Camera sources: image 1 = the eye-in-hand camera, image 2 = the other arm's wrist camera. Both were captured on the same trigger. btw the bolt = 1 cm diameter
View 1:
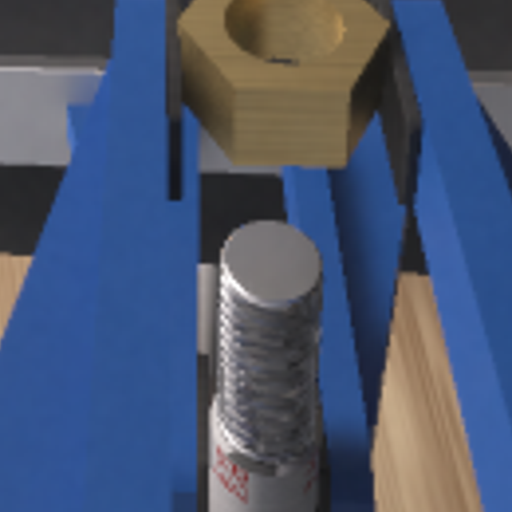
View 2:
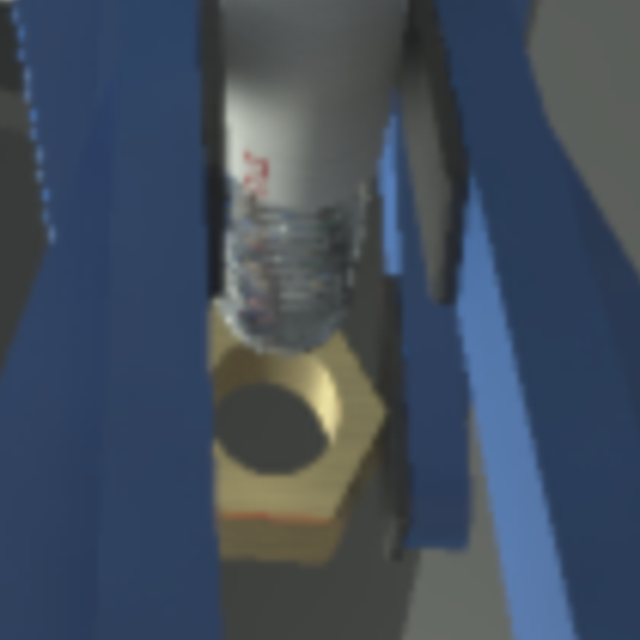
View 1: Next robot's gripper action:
It's lined up and straight, so guide it straight on.
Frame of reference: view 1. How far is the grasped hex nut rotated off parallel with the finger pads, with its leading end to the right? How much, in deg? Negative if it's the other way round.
0
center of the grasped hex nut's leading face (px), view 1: [279, 98]
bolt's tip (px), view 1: [272, 259]
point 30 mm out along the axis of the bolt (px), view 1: [283, 2]
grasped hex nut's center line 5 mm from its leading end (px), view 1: [281, 54]
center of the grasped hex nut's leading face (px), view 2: [271, 404]
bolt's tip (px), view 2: [282, 288]
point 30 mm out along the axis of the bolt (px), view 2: [264, 461]
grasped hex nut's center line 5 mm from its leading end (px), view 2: [268, 431]
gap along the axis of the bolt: 19.5 mm
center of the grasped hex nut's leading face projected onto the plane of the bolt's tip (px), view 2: [283, 287]
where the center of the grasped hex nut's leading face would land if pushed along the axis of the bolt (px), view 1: [273, 260]
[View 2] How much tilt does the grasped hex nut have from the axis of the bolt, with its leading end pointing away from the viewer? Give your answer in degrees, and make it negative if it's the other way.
-1
